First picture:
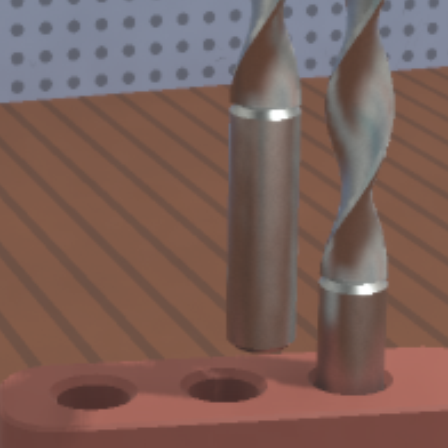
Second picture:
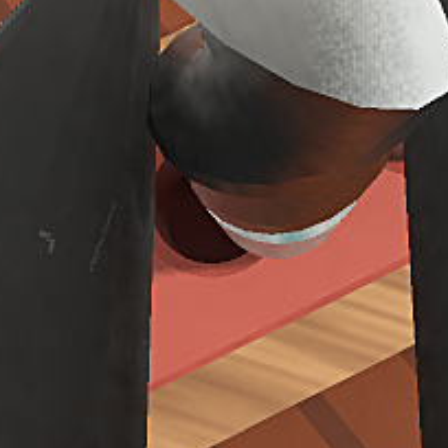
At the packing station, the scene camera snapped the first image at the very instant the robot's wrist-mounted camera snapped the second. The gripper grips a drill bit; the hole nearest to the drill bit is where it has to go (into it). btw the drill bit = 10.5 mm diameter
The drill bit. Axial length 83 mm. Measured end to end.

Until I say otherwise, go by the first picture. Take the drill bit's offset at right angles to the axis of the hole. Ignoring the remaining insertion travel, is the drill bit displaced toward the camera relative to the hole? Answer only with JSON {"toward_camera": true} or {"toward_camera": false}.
{"toward_camera": true}
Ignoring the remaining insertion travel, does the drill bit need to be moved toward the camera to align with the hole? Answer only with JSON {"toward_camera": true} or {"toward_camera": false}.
{"toward_camera": false}
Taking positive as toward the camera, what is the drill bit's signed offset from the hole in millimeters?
+1.8 mm
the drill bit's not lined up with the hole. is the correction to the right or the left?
to the left
